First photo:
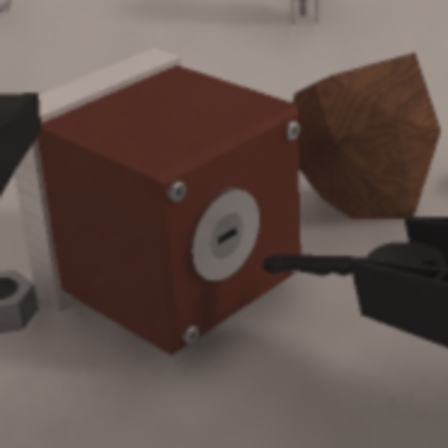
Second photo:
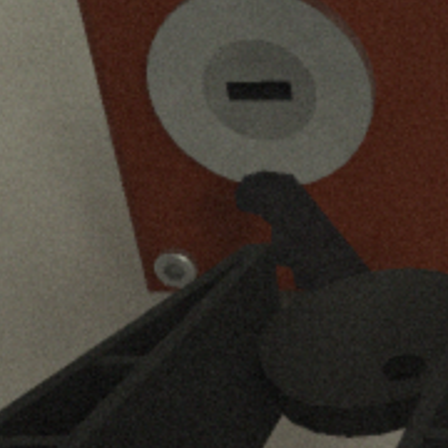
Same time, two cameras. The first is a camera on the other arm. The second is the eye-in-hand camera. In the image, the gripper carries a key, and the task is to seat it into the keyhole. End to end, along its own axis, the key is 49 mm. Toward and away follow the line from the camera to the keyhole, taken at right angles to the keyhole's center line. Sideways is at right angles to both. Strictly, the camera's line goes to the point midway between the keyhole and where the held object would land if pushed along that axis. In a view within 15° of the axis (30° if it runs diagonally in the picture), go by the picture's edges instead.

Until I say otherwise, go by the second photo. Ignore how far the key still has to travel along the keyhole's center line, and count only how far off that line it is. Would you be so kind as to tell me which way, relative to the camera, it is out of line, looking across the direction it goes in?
Away from the camera

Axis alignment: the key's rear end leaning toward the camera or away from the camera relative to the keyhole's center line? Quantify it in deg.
Toward, 20 degrees

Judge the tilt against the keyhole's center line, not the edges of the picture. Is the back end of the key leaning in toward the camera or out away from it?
toward

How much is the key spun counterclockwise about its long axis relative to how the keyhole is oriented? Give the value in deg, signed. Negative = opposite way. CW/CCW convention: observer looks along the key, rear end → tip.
+1

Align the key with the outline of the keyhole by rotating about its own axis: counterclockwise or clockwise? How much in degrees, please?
Clockwise, 1 degree

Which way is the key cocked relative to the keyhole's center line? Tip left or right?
Left

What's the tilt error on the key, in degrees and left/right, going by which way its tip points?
26° left
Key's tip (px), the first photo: (263, 264)
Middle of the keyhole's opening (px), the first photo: (227, 235)
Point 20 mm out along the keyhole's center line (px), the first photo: (282, 261)
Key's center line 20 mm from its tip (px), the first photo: (337, 266)
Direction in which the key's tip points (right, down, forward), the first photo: [-0.98, -0.01, 0.18]
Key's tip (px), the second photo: (254, 181)
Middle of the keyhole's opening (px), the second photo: (259, 91)
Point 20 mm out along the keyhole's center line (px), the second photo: (211, 179)
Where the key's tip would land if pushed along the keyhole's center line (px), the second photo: (280, 130)
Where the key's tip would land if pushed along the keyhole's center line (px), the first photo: (232, 249)
